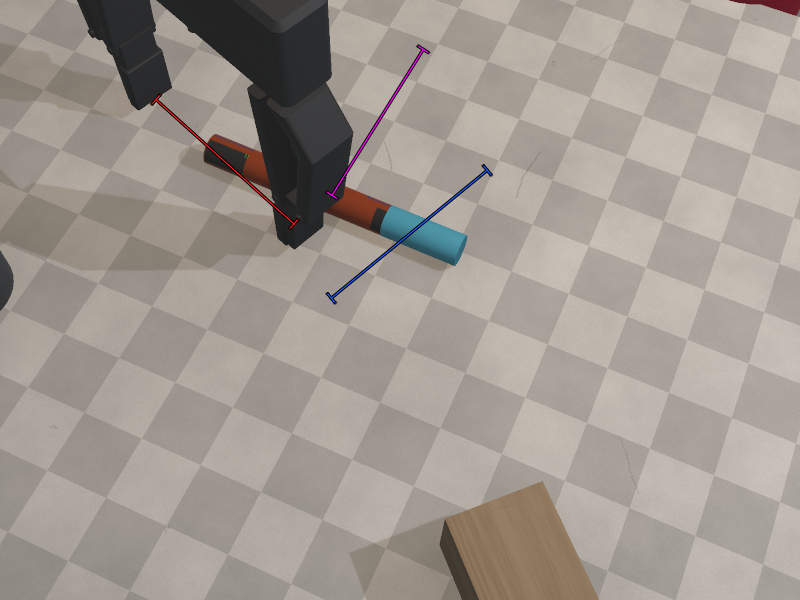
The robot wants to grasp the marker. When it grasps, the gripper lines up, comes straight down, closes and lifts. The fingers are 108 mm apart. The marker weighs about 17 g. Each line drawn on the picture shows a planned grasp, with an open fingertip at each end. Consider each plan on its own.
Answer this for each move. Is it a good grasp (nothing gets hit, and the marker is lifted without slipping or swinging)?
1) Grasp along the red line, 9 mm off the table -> No
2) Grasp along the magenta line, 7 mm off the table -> No
